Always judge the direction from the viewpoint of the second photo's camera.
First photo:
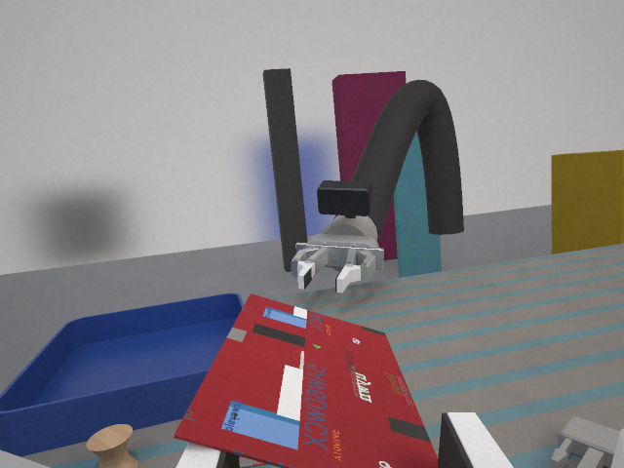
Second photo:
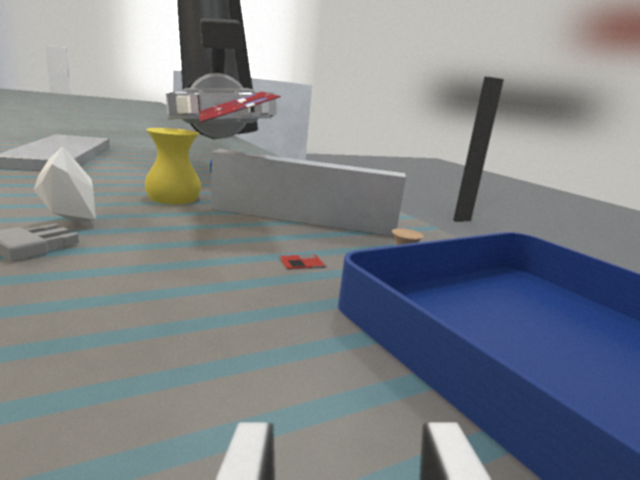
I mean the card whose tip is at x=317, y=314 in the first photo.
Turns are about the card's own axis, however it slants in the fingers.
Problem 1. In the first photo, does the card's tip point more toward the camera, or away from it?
away
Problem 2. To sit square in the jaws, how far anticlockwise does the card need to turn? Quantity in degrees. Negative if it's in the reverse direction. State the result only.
-17
